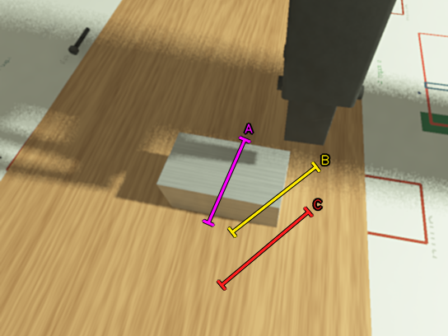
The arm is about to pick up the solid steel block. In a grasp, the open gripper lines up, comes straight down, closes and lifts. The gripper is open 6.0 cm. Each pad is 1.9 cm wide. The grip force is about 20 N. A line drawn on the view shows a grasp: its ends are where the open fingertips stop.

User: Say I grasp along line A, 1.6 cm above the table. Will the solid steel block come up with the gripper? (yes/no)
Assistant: yes
